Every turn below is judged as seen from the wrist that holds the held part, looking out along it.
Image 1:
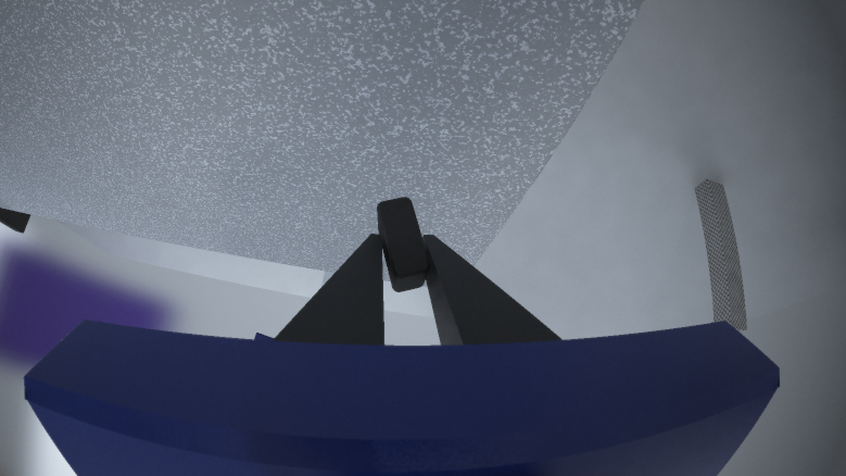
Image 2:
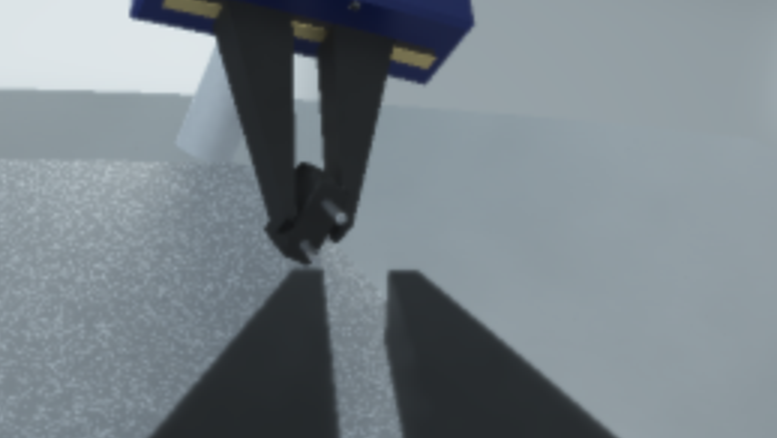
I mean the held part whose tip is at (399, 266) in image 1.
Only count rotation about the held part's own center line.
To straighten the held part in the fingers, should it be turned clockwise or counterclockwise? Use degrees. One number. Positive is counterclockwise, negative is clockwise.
-14
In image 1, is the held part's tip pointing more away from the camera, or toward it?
Away
